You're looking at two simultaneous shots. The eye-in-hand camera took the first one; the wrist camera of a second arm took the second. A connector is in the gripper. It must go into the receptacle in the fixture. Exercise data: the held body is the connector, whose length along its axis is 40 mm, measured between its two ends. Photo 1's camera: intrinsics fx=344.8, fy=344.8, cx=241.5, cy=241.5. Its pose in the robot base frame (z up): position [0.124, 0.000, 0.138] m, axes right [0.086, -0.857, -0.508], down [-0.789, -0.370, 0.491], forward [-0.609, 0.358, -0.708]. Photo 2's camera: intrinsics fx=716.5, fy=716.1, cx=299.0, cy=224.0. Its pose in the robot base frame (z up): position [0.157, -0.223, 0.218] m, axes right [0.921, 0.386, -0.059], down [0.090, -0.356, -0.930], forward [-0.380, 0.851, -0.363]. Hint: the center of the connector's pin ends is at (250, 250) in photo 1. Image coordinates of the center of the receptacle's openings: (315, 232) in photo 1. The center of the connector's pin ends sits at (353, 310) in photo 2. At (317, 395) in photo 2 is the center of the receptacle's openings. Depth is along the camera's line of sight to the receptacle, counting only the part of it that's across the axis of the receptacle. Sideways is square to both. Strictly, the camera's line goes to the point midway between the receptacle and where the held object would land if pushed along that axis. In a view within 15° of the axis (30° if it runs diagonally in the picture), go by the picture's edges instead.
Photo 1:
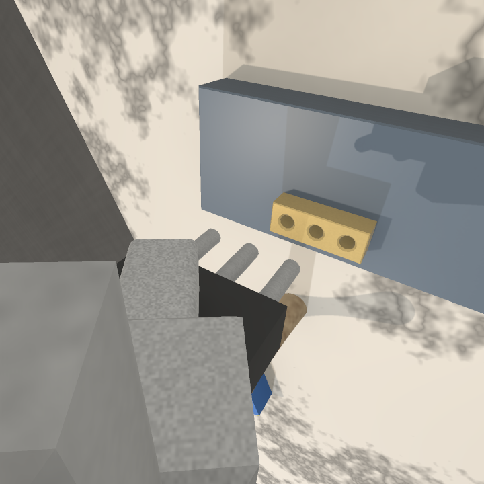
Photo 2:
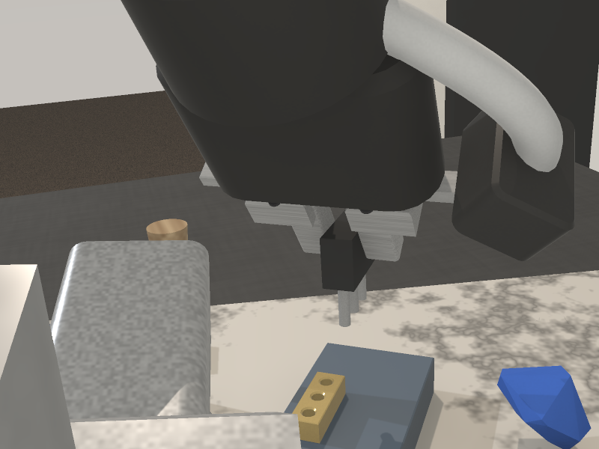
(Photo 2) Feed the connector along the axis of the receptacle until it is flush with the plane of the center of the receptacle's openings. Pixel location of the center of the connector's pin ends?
(356, 394)
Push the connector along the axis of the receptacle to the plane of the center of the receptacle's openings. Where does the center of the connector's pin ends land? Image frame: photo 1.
(309, 190)
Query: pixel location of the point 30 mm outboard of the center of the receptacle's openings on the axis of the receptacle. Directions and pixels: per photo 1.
(281, 277)
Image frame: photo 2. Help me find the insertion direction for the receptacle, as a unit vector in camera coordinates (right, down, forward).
[0.06, 0.93, 0.36]
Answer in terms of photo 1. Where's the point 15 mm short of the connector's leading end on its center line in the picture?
(219, 283)
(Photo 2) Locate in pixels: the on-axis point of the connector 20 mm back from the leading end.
(351, 267)
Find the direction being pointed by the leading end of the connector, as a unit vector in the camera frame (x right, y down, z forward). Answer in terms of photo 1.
[0.51, -0.50, 0.70]
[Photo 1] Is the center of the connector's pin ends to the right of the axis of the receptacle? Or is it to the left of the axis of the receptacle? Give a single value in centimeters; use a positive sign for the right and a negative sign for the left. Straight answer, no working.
-1.2
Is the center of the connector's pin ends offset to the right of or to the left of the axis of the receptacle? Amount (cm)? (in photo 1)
1.2 cm left
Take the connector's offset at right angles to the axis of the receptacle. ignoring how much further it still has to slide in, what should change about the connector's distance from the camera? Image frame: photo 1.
make it farther
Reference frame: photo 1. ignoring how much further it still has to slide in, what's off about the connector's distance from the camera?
it's too close
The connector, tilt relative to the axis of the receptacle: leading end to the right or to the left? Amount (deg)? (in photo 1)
0°
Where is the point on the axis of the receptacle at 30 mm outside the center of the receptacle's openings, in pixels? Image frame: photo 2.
(314, 337)
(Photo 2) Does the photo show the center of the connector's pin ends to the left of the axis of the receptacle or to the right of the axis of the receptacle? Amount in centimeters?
1.7 cm right
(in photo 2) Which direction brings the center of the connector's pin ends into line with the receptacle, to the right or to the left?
Left
